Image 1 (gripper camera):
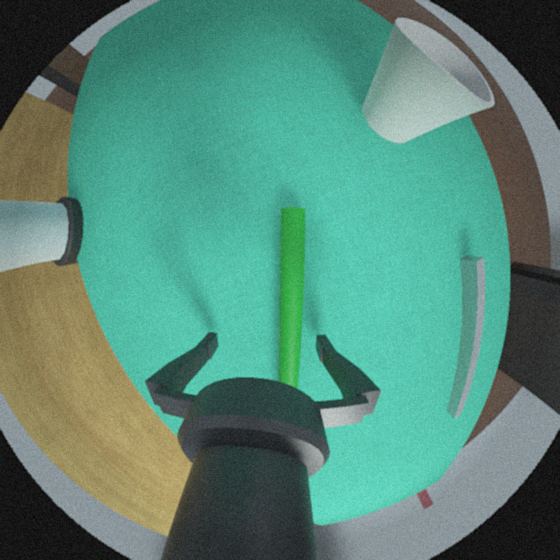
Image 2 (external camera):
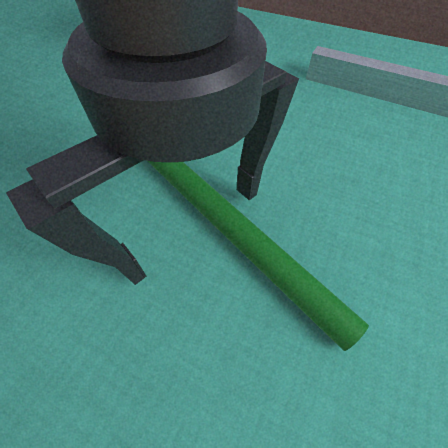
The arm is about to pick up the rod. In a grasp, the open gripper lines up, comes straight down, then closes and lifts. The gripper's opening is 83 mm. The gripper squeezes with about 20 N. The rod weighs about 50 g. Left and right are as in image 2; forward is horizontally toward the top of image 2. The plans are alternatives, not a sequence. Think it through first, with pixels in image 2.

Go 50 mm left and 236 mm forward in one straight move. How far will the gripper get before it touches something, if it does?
Path of the gripper's tip: (196, 228) to (164, 52)
Height above the table: 9 mm to 9 mm
After 106 mm, a finger hits the rod at (139, 152).
Answer: About 106 mm

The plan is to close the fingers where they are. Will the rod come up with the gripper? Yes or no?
Open fingertips: (140, 268) and (242, 195)
Their height above the table: 9 mm
Way in: clear.
The fingers overlap it by 9 mm from their tips.
Width at the pads: 18 mm
Once gripped, the pads press on it head-on.
Weight: about 50 g
Center of mass: (219, 211), 0 mm horizontally from the middle of where it's gripped
The pads can hold that.
Answer: Yes

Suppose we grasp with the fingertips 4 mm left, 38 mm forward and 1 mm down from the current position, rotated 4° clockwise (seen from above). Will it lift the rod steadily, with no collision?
Open fingertips: (143, 213) and (238, 160)
Their height above the table: 8 mm
Way in: clear.
The fingers overlap it by 10 mm from their tips.
Width at the pads: 18 mm
Once gripped, the pads press on it head-on.
Weight: about 50 g
Center of mass: (219, 211), 31 mm horizontally from the middle of where it's gripped
The pads can hold that.
Answer: Yes.

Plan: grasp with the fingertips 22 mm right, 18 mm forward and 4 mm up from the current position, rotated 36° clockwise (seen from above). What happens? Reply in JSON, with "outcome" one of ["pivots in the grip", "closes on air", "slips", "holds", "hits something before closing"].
Open fingertips: (168, 207) and (290, 198)
Their height above the table: 13 mm
Way in: clear.
The fingers overlap it by 6 mm from their tips.
They meet a corner or a slope.
That's too steep for friction to hold.
Answer: {"outcome": "slips"}
